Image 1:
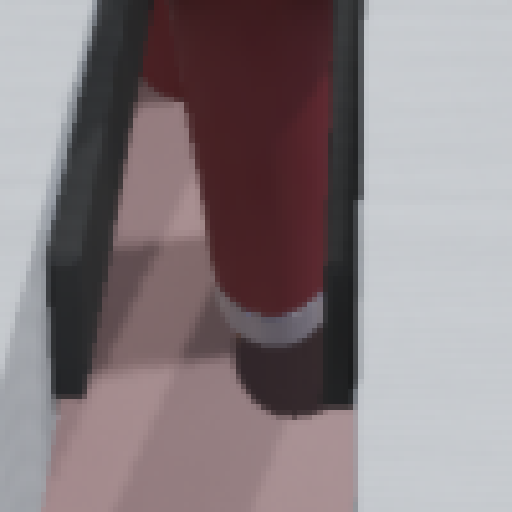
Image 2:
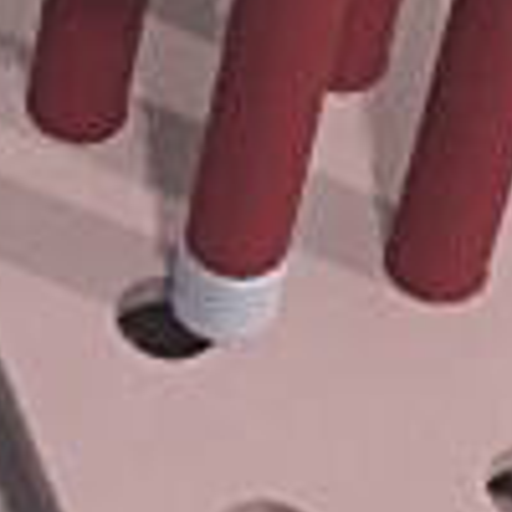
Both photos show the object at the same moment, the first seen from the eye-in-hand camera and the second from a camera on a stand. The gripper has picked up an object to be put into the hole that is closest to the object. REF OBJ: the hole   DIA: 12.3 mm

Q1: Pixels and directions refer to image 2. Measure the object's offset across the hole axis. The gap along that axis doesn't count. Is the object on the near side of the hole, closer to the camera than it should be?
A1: No
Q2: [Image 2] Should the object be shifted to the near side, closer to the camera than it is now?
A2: Yes
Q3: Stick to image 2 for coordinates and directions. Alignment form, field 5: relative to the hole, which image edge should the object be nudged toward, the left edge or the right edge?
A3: Left edge
